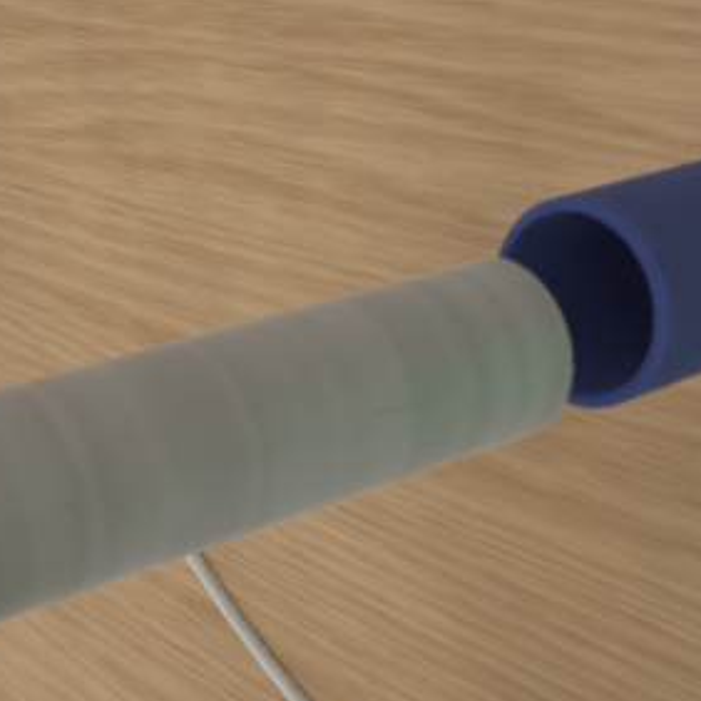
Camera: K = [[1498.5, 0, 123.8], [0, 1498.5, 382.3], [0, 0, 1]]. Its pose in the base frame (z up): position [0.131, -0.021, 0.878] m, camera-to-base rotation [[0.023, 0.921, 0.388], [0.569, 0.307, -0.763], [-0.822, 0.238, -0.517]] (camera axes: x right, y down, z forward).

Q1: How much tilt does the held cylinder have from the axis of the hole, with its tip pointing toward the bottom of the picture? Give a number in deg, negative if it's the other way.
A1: 1
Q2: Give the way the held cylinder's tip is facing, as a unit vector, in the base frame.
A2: [-0.01, 0.04, -1.00]
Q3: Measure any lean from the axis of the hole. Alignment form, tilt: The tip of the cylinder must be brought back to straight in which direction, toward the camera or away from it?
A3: The tip must be brought back 2° away from the camera.
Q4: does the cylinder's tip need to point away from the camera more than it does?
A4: yes
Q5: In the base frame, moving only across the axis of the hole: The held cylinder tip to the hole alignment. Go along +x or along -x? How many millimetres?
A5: -x, 4.0 mm
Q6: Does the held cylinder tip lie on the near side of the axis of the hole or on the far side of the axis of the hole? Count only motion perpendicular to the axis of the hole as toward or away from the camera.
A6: far side
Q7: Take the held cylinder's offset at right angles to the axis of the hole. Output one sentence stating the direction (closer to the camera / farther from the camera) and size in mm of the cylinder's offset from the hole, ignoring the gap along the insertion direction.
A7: The cylinder is 5.0 mm farther from the camera.
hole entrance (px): (573, 304)
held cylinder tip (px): (501, 347)
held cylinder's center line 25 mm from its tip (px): (290, 412)
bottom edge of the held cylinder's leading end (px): (530, 434)
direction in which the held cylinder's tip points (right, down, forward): [0.84, -0.24, 0.48]
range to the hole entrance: 14.5 cm
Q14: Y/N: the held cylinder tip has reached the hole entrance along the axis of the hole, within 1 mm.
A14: no
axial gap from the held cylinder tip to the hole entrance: 5.4 mm
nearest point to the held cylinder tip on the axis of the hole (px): (534, 317)
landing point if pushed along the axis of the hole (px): (540, 334)
